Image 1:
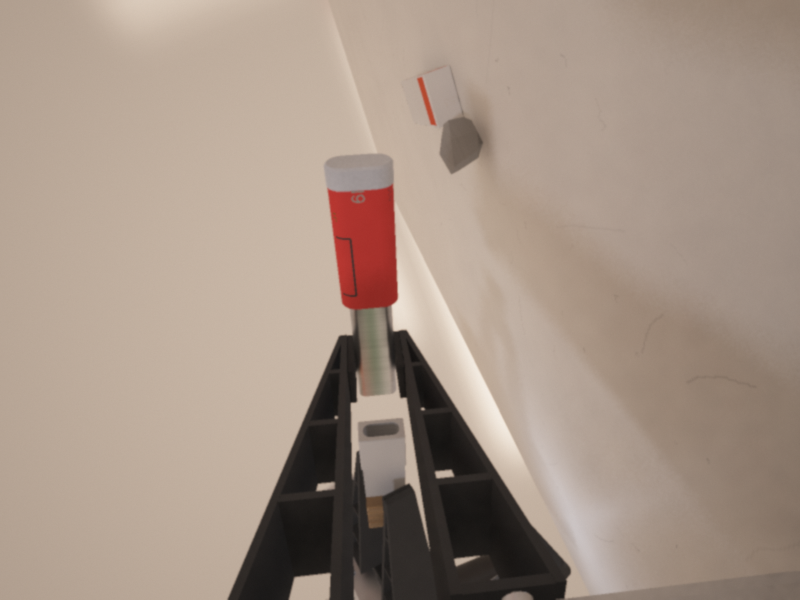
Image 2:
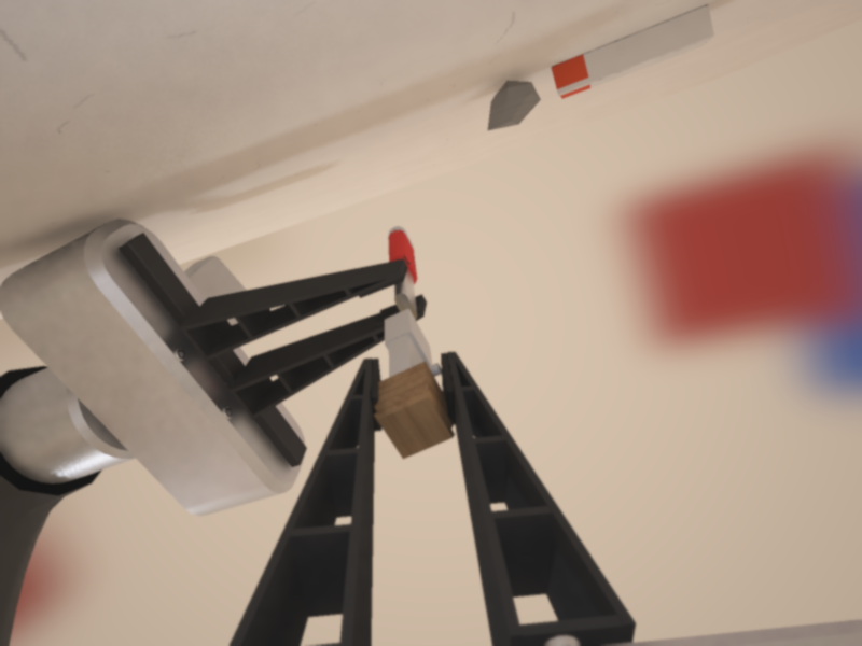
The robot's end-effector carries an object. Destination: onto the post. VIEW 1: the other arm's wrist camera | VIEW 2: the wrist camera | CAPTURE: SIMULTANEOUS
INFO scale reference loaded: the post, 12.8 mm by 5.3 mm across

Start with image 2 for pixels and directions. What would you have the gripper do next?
It's lined up and straight, so slide it straight on.

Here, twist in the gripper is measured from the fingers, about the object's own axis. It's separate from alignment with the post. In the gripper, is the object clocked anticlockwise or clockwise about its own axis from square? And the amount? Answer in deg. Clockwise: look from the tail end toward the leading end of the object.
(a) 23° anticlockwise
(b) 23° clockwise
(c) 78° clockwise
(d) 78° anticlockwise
a

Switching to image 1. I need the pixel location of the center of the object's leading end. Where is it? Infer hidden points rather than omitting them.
[381, 429]

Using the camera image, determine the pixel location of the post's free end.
[377, 389]

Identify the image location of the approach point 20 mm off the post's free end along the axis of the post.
[381, 427]

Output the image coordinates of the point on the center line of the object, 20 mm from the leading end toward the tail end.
[383, 462]

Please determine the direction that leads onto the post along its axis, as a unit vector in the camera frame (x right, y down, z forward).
[-0.03, -0.80, -0.60]

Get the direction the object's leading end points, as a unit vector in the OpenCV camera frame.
[-0.03, -0.80, -0.60]

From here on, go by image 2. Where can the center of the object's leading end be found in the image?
[407, 333]

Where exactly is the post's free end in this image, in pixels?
[405, 307]

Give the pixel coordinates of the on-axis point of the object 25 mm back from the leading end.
[410, 371]

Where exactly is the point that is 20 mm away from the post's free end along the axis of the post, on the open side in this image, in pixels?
[407, 331]

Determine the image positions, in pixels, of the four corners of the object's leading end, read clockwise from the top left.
[383, 319], [408, 307], [430, 346], [406, 357]

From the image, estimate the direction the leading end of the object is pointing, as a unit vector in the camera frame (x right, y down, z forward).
[-0.08, -0.45, 0.89]

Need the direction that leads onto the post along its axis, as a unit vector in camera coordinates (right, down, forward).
[-0.07, -0.45, 0.89]

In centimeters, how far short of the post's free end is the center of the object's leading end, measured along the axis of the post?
2.10 cm

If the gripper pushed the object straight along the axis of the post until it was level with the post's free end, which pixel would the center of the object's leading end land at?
[405, 307]

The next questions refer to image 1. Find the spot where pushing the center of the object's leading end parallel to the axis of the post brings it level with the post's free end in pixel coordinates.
[377, 389]

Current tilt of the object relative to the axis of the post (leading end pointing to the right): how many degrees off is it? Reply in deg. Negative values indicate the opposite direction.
0
